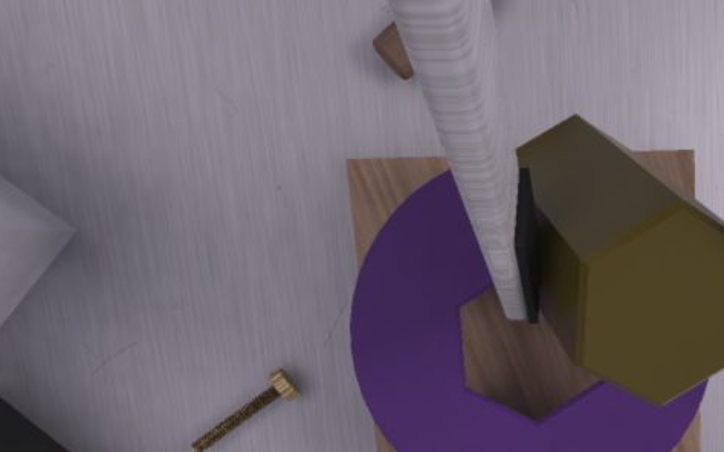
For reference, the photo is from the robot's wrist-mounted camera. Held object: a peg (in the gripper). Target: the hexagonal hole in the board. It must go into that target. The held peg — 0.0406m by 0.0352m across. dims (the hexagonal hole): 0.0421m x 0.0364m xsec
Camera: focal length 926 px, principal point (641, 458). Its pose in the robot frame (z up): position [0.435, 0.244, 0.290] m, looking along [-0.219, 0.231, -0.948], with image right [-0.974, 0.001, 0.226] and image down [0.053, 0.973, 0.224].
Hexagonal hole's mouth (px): (532, 345)
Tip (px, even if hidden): (570, 200)
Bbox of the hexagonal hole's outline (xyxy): [460, 269, 601, 418]
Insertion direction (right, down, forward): [-0.13, -0.23, 0.96]
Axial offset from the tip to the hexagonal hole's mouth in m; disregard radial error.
Can't tell exactly from nearly end-on: roughly 0.0100 to 0.0360 m. A side view would settle it.
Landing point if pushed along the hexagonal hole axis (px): (567, 202)
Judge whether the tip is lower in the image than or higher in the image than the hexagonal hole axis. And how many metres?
Higher, 0.0367 m
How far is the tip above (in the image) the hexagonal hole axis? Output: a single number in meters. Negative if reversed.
0.0367
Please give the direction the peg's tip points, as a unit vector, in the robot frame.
[0.12, -0.32, -0.94]
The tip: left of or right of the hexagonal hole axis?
Right
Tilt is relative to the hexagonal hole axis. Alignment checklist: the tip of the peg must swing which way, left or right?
right
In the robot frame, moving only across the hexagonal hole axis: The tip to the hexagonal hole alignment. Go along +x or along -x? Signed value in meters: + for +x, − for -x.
0.0100
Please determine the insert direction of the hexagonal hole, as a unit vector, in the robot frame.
[-0.10, 0.00, -0.99]
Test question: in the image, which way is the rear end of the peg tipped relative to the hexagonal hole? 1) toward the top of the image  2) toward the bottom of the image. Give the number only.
2
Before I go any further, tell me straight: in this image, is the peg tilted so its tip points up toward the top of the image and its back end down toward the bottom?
Yes
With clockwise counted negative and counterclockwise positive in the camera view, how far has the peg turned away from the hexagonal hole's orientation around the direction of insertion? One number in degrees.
-3°
